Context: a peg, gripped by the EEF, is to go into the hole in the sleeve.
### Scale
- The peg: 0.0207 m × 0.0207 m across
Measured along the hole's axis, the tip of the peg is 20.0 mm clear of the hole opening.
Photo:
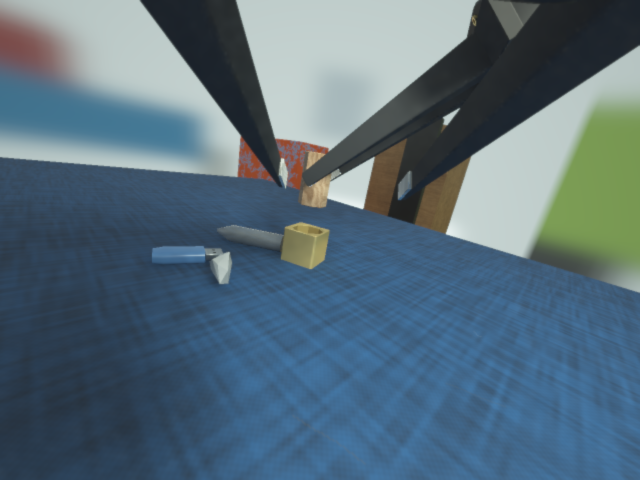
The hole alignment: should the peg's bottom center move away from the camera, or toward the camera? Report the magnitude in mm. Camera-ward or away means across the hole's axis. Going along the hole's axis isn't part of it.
Unclear from this view: somewhere between 2 mm toward and 12 mm away. I'd look again from closer, or from another side.
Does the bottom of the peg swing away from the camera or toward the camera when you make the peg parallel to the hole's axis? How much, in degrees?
0°
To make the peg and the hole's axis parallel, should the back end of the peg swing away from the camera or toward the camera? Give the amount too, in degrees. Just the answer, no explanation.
0°
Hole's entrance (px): (308, 228)
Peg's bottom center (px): (311, 204)
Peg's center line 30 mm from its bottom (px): (318, 166)
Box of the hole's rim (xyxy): [293, 224, 322, 233]
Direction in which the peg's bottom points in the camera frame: [-0.17, 0.94, 0.29]
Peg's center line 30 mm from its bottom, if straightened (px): (318, 166)
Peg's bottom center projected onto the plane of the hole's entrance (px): (307, 228)
